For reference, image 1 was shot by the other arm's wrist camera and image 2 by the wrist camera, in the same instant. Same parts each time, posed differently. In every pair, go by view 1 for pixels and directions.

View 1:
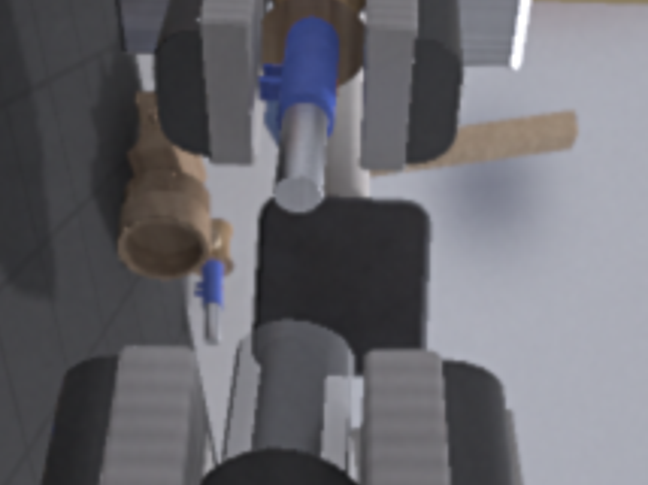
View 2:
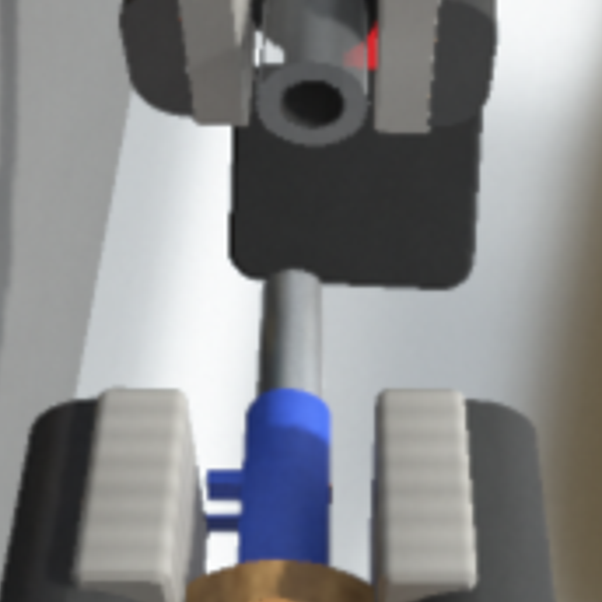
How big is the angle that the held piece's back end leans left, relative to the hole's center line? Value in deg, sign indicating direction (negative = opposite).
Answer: 0
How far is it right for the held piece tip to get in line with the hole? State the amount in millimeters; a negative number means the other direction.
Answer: 1.3
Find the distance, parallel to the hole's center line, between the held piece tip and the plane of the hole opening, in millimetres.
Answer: 24.4 mm

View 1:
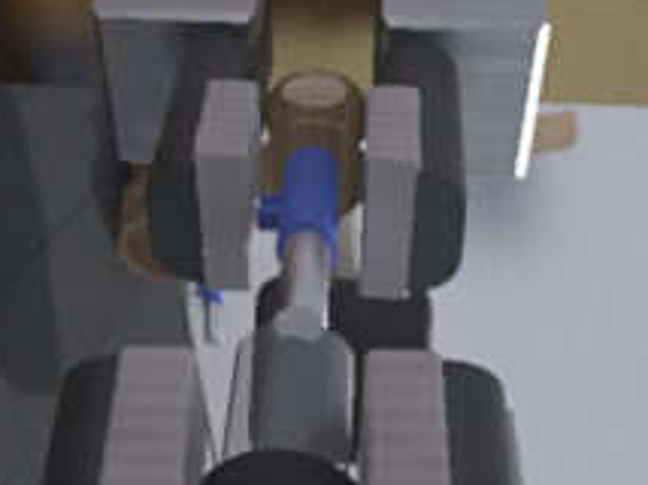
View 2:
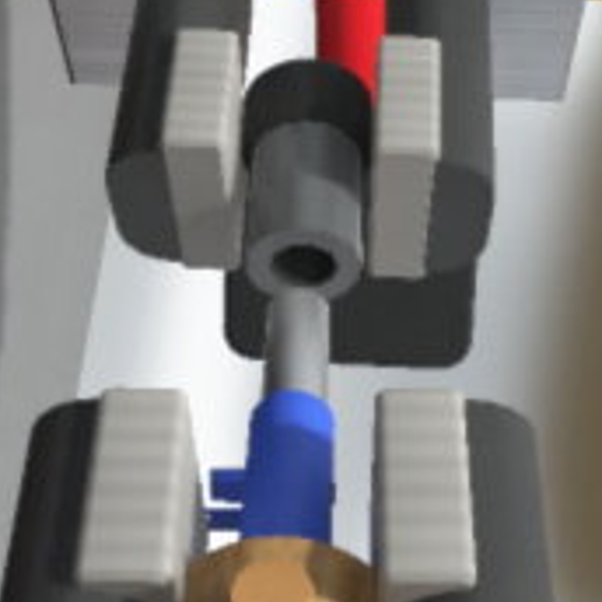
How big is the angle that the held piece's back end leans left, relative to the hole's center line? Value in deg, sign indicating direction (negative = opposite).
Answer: 0
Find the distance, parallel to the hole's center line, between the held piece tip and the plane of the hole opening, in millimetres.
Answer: 9.5 mm

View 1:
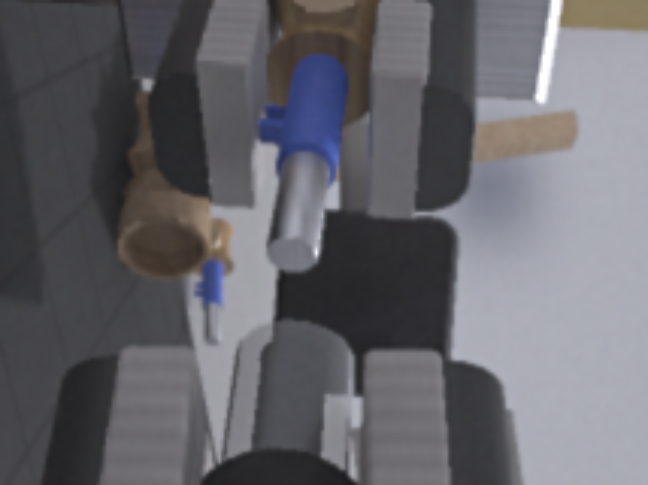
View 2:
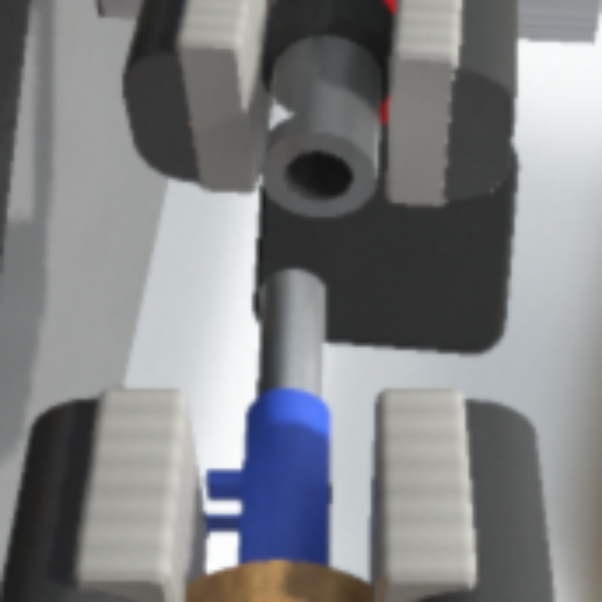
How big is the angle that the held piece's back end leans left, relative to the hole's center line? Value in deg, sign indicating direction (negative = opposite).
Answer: -3
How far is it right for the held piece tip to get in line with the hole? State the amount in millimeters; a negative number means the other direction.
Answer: 1.3
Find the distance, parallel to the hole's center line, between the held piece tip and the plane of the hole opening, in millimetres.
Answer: 14.6 mm

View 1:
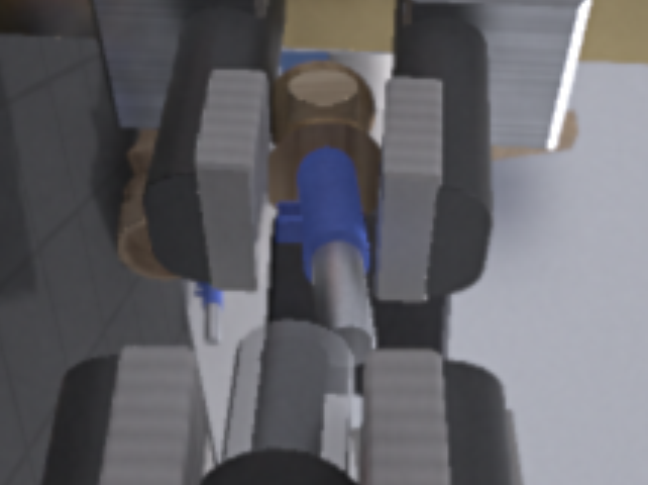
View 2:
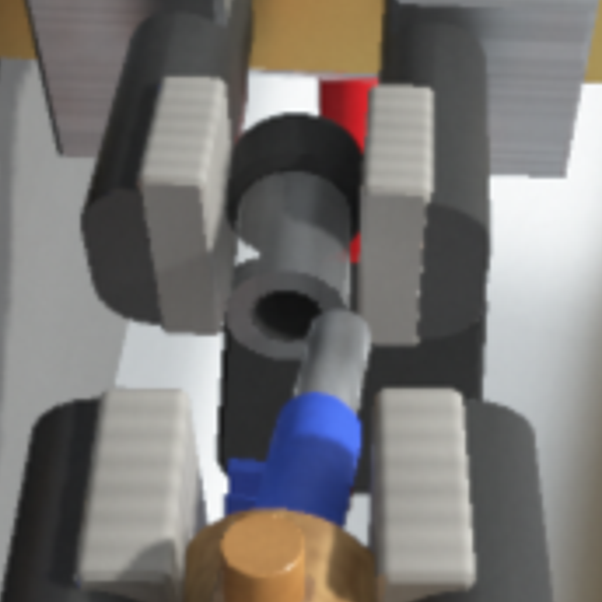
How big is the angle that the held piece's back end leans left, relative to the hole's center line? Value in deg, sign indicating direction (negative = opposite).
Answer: 6
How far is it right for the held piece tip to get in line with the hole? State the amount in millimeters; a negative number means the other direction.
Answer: -5.1
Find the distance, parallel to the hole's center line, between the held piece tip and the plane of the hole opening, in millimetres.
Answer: 1.7 mm

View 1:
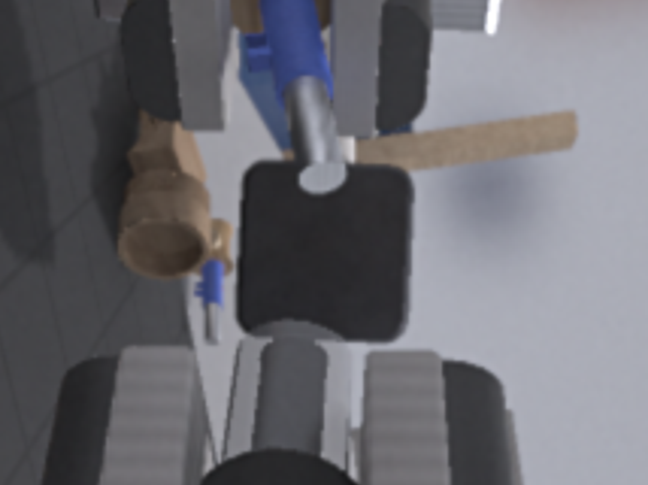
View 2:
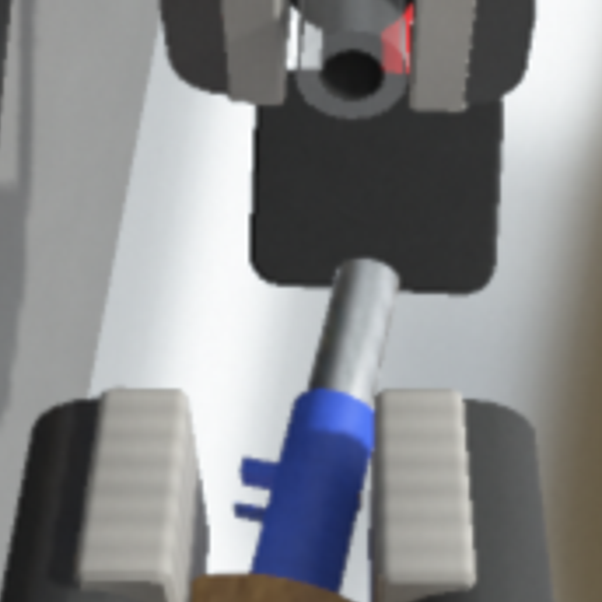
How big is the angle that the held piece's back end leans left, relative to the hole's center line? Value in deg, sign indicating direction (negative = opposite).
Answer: 12
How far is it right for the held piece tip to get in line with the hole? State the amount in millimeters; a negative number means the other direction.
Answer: -1.3
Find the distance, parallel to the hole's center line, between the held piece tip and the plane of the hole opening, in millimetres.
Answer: 26.9 mm
